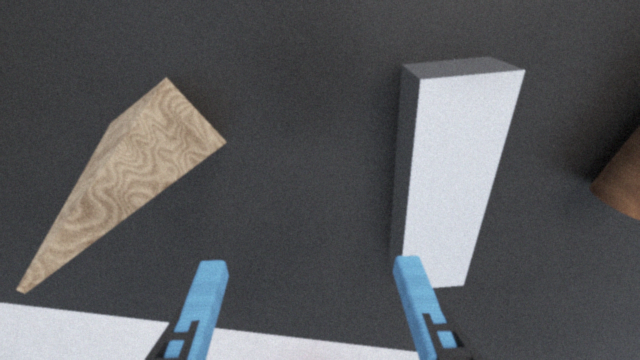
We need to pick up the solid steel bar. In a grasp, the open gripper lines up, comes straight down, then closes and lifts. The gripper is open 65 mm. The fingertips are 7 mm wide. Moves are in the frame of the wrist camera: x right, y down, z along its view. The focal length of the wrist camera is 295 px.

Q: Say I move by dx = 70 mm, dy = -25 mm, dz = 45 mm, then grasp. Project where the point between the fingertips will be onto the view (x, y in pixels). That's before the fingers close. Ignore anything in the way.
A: (442, 195)

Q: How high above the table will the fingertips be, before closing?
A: 22 mm

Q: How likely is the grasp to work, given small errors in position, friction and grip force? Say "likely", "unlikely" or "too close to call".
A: too close to call
